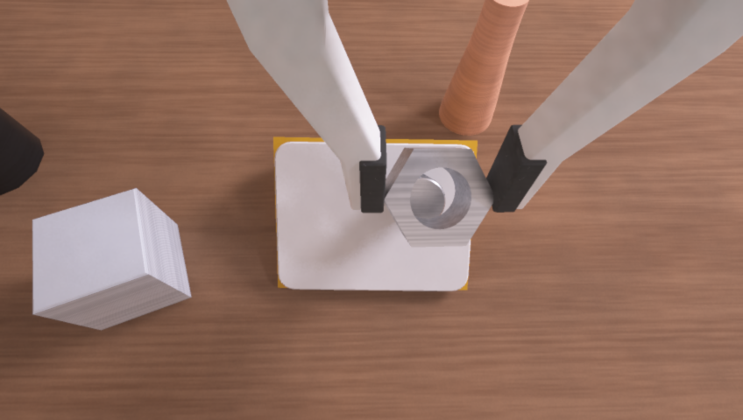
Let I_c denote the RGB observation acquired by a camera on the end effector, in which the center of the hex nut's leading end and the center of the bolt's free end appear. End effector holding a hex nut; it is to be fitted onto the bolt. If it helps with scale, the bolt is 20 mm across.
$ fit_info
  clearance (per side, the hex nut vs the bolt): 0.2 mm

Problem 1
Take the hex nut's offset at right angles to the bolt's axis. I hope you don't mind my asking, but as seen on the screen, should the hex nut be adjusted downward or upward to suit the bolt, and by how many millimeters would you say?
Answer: Downward, 6.1 mm
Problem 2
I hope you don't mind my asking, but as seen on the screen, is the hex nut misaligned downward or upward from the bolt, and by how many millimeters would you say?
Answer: Upward, 6.1 mm
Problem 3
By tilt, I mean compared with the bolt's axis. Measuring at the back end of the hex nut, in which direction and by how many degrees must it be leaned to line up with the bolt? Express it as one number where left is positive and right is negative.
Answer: +5.0°
